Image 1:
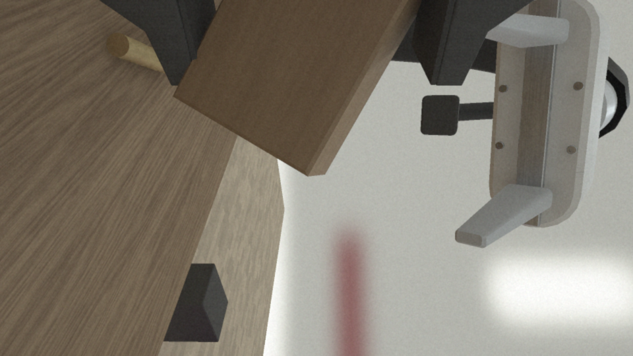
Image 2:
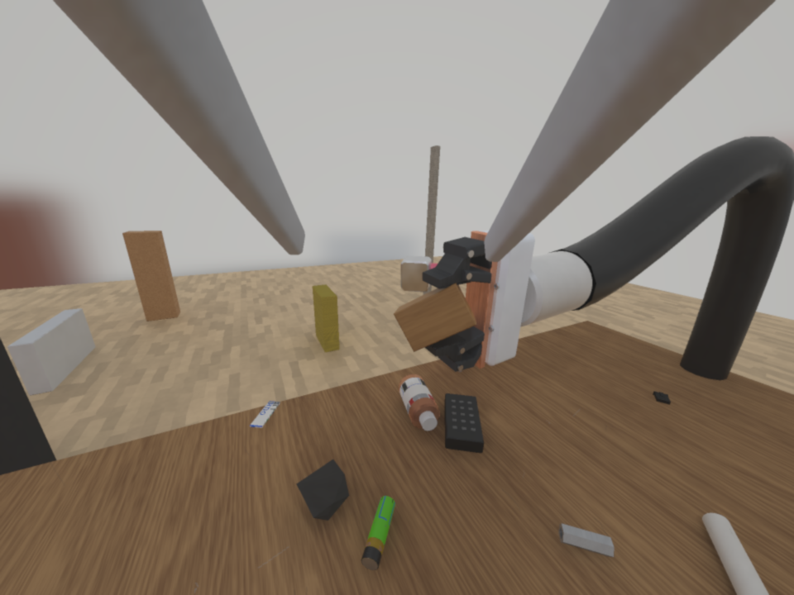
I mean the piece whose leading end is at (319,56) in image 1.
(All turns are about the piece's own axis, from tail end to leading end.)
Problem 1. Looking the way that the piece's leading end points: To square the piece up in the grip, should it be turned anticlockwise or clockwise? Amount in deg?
30° anticlockwise

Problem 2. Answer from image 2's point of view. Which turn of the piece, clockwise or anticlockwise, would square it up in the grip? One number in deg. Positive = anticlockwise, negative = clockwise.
-30

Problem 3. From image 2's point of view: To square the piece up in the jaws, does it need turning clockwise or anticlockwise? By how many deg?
30° clockwise

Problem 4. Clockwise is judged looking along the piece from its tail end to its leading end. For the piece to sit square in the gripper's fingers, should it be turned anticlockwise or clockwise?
Anticlockwise
